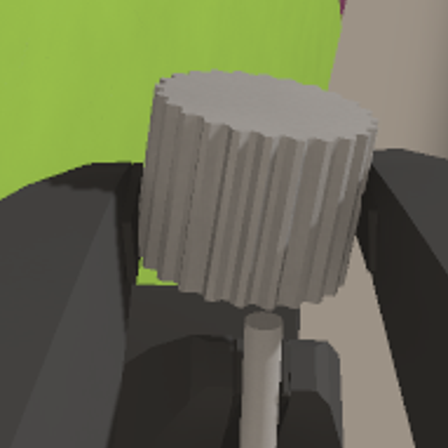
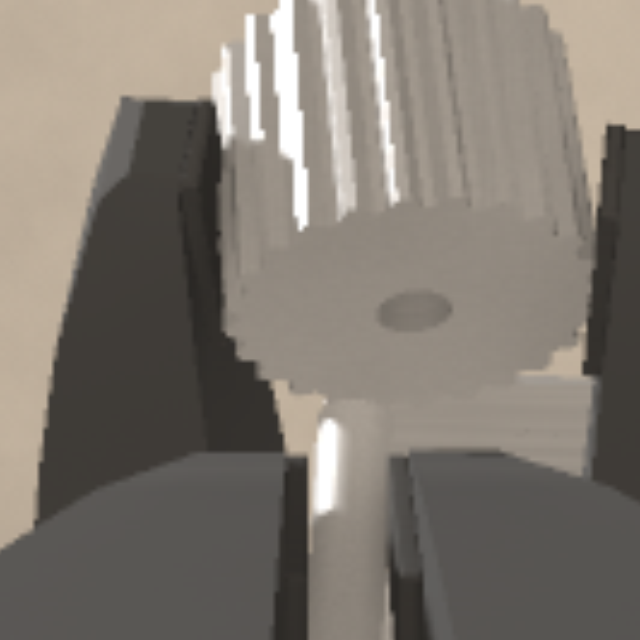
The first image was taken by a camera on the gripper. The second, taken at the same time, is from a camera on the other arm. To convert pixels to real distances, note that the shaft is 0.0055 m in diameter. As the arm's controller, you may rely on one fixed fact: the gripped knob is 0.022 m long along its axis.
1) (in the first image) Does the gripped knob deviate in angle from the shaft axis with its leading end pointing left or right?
left
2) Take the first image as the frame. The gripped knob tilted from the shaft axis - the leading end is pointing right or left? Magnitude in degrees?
7° left
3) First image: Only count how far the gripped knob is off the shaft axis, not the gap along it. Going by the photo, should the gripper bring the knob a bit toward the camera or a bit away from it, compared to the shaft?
A bit away from the camera, 2.9 mm.
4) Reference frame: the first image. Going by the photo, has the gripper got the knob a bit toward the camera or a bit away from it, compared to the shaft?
A bit toward the camera, 2.9 mm.
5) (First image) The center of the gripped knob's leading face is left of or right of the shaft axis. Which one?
left
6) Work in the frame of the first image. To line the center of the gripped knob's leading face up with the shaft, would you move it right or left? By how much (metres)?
0.0037 m right
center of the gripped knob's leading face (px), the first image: [240, 257]
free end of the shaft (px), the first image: [263, 320]
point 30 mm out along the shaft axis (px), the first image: [273, 120]
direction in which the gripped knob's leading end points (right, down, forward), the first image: [-0.16, 0.92, 0.35]
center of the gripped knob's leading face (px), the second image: [414, 311]
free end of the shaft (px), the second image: [355, 418]
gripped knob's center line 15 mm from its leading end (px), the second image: [396, 156]
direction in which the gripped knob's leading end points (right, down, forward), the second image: [0.06, 0.87, -0.49]
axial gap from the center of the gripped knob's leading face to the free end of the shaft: 0.0111 m
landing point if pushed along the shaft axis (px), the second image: [409, 437]
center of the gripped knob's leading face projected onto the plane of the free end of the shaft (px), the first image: [237, 329]
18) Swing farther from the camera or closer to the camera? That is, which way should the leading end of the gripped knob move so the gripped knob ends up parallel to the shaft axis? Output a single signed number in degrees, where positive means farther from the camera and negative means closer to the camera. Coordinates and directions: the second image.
0
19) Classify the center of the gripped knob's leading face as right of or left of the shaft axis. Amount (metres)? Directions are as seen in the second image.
0.0040 m right
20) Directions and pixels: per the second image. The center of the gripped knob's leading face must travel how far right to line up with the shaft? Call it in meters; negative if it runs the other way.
-0.0040
